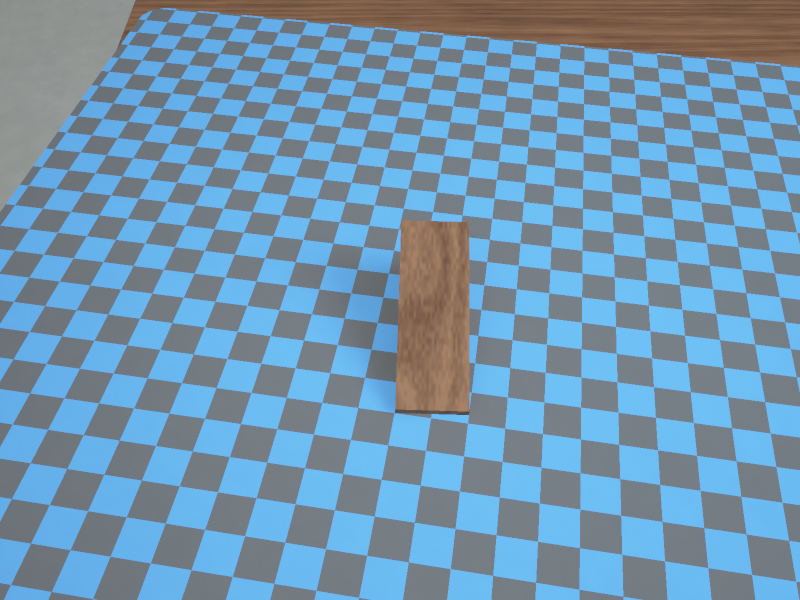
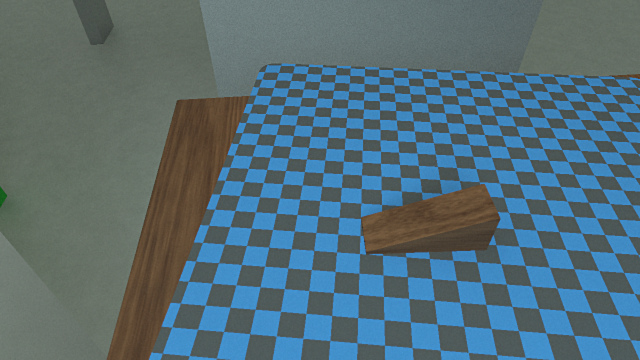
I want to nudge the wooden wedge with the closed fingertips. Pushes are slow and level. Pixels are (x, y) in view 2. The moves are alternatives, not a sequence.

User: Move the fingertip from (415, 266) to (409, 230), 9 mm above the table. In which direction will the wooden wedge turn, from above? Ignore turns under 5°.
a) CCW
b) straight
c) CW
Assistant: c

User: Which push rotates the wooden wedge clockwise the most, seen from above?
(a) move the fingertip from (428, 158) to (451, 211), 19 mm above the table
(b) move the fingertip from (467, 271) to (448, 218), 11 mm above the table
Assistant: (a)

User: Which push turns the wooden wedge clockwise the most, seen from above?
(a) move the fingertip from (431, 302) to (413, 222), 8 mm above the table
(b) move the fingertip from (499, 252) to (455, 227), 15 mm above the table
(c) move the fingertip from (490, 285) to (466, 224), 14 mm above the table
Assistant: (a)
